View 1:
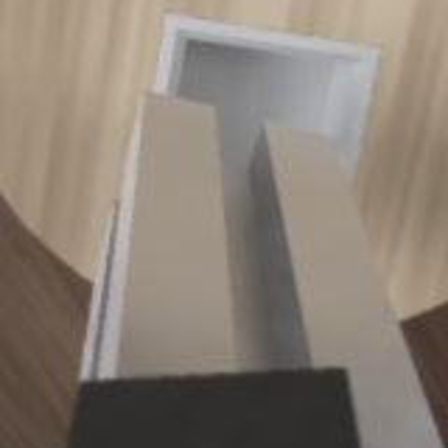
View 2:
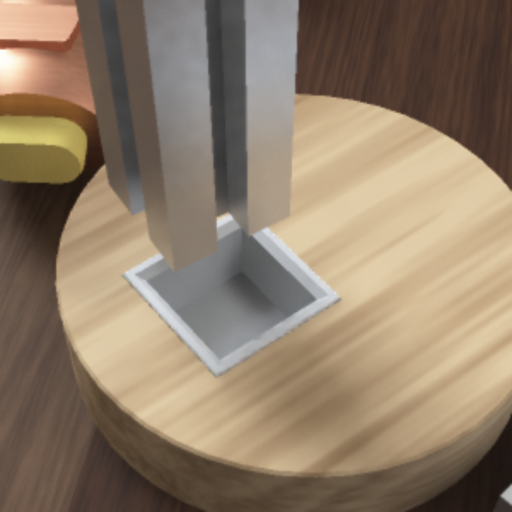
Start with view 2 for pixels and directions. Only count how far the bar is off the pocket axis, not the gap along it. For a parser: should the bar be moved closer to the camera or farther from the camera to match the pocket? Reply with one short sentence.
It should be moved closer to the camera.
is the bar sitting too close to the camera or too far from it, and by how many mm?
too far from the camera, 4 mm
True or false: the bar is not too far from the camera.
False
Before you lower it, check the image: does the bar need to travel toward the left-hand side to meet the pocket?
No
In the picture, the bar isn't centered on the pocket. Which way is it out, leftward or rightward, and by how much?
Leftward, 7 mm
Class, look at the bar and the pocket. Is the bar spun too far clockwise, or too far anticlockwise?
clockwise
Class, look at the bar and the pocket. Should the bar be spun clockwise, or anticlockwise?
anticlockwise
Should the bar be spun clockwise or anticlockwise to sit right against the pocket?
anticlockwise
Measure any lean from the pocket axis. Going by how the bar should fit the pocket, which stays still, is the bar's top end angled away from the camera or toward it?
The top end is angled 1.7 degrees toward the camera.
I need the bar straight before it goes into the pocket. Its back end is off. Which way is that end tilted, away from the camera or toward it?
Toward the camera.
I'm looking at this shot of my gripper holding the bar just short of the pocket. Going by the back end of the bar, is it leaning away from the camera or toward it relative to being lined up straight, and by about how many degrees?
Toward the camera, 1.7°
